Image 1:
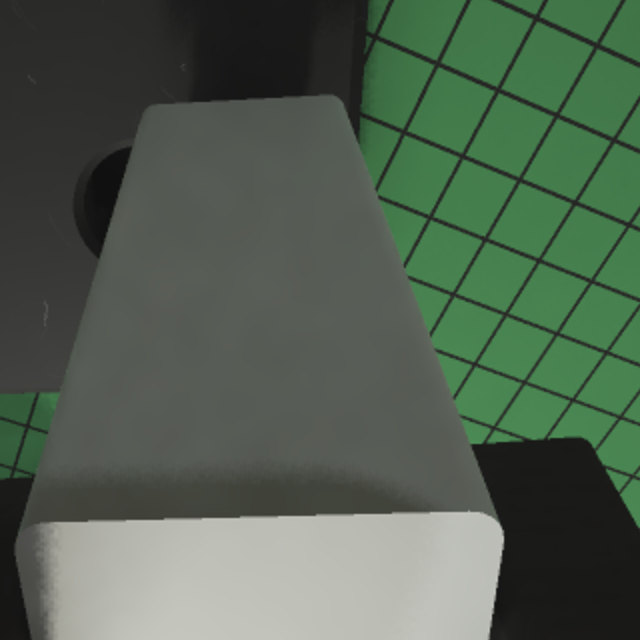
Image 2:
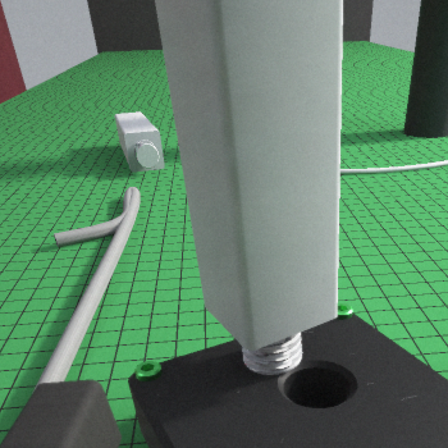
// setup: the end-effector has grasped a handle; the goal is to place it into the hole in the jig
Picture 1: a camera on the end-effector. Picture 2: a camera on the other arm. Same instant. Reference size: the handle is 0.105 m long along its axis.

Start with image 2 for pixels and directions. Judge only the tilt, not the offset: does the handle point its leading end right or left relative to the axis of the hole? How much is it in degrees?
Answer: 2.4 degrees right
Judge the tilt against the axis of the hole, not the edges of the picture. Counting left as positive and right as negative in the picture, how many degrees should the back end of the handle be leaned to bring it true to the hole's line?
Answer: -2.4°
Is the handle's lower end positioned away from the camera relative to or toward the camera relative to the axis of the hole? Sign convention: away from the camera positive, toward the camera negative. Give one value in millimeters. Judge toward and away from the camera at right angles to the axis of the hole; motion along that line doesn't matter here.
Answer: 9.9
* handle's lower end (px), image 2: (272, 357)
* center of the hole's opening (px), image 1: (141, 209)
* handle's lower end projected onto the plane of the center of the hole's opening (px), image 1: (243, 173)
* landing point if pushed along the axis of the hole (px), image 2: (272, 359)
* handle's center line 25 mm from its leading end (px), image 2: (266, 269)
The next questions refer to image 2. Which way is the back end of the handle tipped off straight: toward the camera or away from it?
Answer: The back end is tipped toward the camera.
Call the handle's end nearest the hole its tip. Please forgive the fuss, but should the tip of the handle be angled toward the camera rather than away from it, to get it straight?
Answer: Yes
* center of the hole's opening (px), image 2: (317, 382)
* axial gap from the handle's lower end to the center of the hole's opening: 0.7 mm
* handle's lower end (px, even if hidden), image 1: (243, 175)
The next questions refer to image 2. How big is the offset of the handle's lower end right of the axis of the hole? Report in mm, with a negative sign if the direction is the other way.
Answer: -11.5
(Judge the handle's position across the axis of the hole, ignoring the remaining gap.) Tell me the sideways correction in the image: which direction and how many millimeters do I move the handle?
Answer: Right, 11.5 mm
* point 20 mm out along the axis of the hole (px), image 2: (321, 310)
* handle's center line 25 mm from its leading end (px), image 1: (244, 230)
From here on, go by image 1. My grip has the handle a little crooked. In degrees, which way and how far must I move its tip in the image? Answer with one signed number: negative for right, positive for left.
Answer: 1.7°
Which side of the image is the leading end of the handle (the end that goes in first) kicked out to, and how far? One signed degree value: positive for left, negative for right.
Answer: -1.7°
